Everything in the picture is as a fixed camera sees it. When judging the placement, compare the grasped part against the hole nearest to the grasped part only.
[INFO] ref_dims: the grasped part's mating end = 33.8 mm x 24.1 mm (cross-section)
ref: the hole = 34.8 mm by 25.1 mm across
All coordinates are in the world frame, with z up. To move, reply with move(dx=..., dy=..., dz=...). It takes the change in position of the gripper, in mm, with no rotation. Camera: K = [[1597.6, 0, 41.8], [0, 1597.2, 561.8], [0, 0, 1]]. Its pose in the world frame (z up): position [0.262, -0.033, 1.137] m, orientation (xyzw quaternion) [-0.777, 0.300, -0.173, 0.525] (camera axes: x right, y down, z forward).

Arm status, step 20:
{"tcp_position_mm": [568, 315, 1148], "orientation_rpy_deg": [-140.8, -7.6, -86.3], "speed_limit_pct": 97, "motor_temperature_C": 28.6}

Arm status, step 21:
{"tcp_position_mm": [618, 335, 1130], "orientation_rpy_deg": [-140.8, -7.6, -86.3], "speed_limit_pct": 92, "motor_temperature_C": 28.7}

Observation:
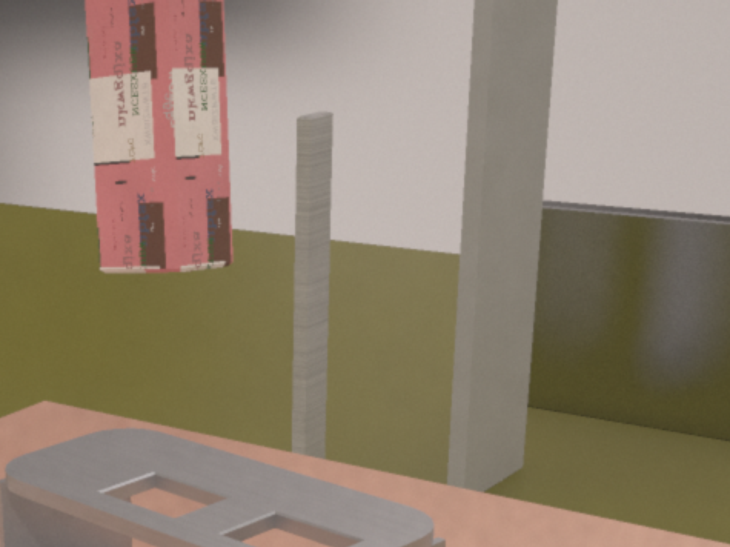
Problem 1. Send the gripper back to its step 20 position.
move(dx=-50, dy=-20, dz=18)
